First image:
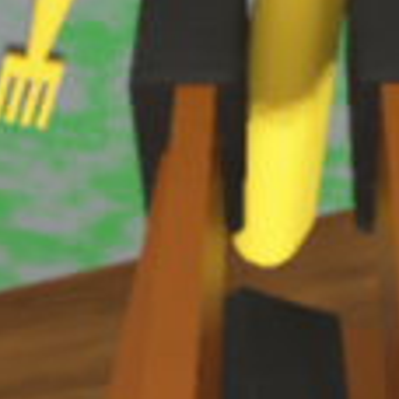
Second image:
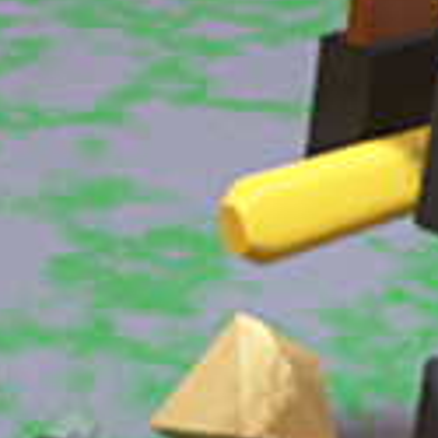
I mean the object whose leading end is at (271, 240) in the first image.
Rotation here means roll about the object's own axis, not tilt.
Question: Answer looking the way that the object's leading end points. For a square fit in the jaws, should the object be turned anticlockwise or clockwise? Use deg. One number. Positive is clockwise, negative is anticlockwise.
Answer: -30.1
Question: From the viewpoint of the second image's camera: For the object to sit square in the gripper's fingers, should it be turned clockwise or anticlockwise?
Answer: clockwise
